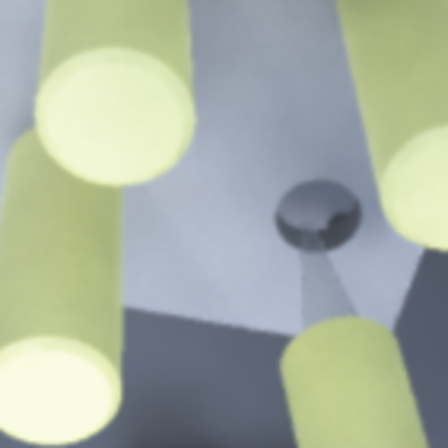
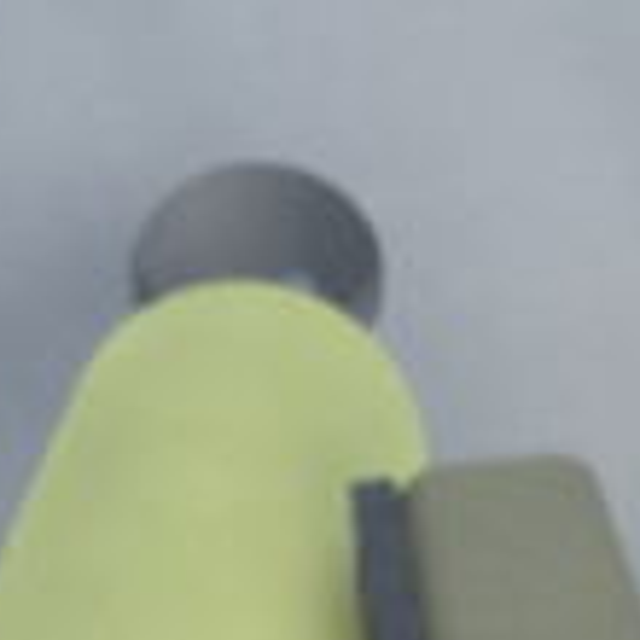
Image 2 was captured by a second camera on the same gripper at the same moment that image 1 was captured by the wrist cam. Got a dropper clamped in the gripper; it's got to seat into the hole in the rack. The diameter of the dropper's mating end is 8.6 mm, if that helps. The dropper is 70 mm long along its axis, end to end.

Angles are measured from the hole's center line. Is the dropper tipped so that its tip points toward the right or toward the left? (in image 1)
Its tip points toward the left.

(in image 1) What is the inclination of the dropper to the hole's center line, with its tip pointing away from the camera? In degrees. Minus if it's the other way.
-9

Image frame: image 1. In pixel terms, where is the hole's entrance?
(318, 216)

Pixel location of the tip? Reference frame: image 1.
(306, 226)

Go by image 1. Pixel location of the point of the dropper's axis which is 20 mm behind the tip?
(332, 331)

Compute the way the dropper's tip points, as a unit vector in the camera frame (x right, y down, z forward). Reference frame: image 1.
[-0.21, -0.71, 0.67]

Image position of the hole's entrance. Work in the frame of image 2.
(257, 279)

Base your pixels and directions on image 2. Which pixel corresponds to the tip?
(297, 292)

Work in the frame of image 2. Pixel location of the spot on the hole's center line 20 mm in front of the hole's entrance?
(252, 470)

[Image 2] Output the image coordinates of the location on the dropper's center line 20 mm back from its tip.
(255, 420)

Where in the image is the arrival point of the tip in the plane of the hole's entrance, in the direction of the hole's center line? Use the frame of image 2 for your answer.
(297, 275)

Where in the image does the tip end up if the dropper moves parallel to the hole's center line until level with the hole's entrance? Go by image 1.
(304, 218)
